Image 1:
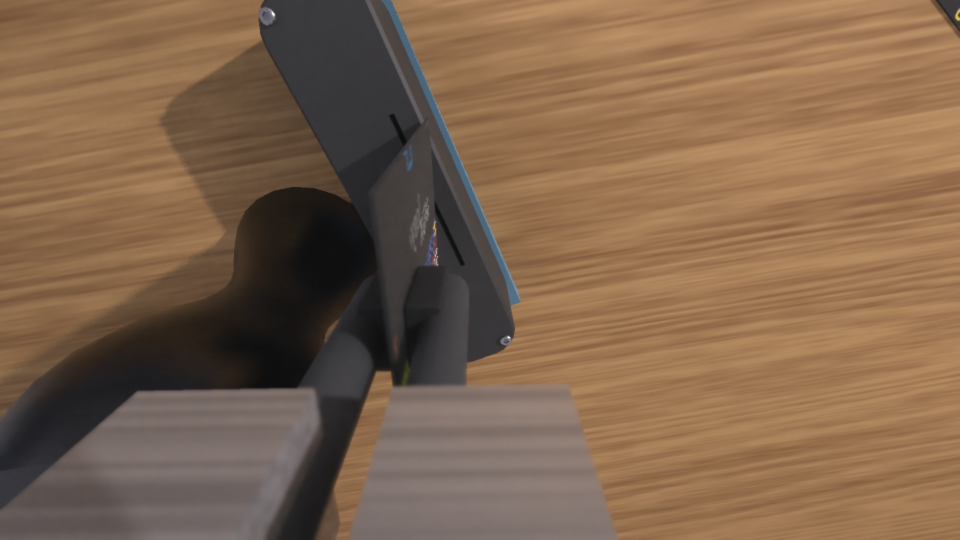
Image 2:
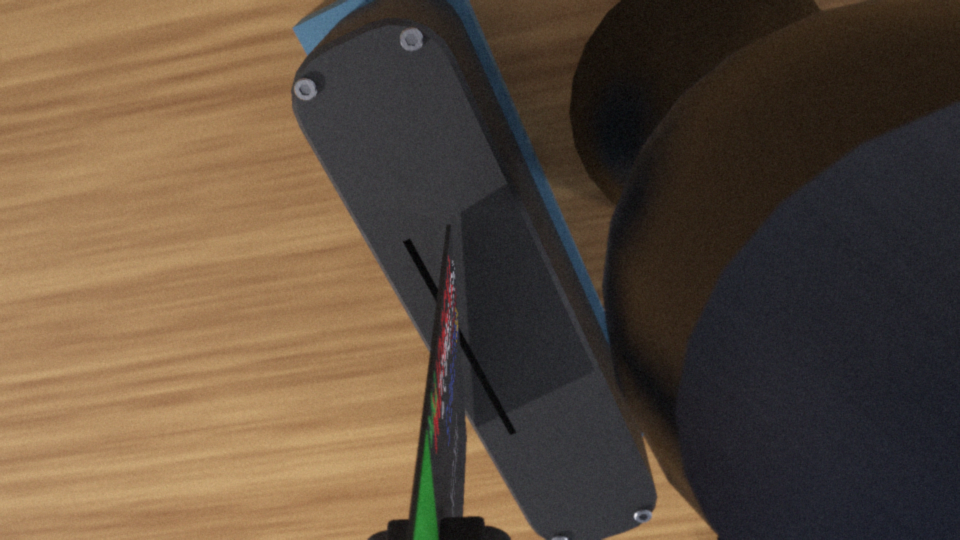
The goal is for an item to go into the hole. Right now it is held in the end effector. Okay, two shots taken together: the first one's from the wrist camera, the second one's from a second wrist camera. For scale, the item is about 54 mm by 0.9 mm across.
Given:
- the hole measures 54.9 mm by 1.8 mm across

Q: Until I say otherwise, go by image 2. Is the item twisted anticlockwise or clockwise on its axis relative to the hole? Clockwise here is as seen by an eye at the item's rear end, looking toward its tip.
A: Clockwise

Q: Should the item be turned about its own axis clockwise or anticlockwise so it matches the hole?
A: Anticlockwise

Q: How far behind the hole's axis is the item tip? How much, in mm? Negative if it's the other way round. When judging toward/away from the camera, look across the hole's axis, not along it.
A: -2.3

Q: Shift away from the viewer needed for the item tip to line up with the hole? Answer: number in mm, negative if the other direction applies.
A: 2.3

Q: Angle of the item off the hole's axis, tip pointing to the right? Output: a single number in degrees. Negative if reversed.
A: 0.0
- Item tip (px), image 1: (433, 204)
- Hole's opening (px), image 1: (429, 196)
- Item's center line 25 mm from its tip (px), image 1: (427, 230)
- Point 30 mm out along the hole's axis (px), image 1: (421, 226)
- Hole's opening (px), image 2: (463, 343)
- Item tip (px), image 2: (457, 338)
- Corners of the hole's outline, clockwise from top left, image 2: (403, 243), (411, 240), (515, 431), (508, 433)
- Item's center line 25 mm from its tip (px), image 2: (451, 410)
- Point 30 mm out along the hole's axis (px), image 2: (457, 431)
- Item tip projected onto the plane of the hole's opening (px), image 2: (457, 334)
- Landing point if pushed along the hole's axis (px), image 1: (433, 203)

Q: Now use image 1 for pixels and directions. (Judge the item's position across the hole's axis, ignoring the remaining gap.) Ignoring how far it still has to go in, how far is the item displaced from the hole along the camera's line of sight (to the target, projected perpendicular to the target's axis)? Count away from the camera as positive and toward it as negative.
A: +2.0 mm

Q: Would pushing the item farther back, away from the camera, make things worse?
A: Yes
